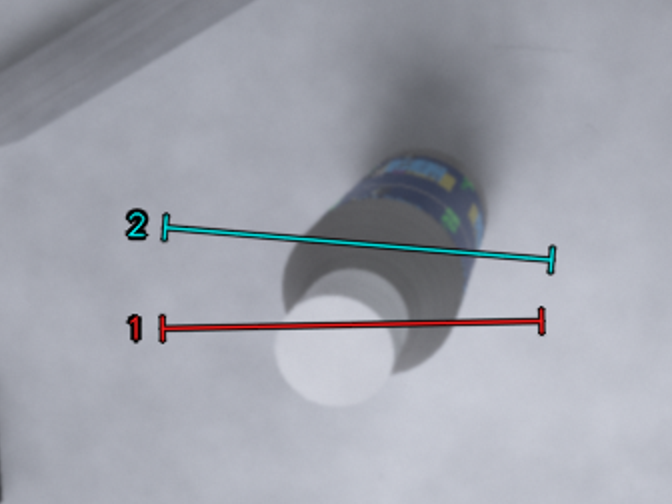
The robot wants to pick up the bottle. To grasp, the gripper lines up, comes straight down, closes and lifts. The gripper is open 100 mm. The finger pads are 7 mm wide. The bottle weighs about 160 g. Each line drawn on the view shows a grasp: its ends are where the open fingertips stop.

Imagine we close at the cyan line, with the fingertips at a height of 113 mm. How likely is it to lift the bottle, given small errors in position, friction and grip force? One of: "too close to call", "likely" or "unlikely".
unlikely
